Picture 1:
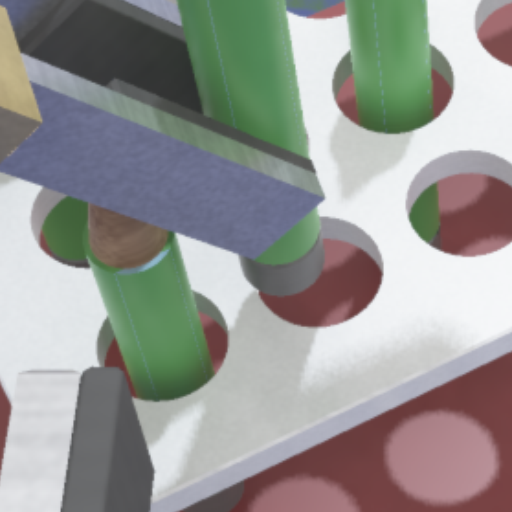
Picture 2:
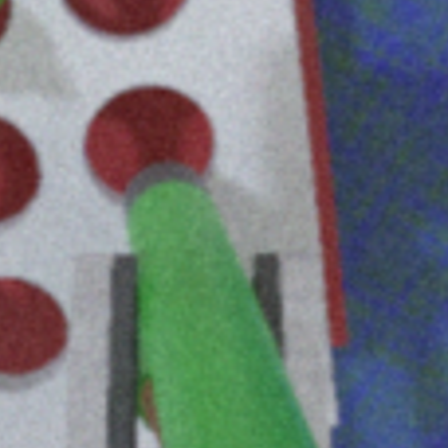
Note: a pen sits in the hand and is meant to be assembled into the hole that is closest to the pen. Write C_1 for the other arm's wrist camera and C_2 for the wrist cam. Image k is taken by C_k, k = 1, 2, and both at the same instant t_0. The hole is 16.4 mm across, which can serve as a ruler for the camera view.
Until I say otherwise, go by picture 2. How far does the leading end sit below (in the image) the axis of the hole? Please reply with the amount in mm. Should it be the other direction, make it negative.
4.5
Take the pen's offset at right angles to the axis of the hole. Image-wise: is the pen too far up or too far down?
Too far down
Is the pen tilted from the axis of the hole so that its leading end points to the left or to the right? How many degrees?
Left, 3°
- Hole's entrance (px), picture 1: (319, 271)
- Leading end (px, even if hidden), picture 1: (283, 262)
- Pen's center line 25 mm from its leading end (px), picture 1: (262, 157)
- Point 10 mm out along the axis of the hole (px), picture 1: (312, 229)
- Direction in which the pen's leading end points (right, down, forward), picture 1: [-0.02, 0.43, 0.90]
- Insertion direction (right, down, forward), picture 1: [-0.01, 0.48, 0.88]
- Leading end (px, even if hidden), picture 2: (166, 202)
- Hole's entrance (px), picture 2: (150, 149)
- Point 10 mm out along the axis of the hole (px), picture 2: (151, 170)
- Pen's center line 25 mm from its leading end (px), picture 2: (189, 278)
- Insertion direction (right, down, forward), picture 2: [-0.04, -0.31, 0.95]
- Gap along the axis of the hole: 7.6 mm
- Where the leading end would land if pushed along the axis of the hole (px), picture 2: (164, 185)
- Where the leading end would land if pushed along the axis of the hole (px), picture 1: (289, 293)
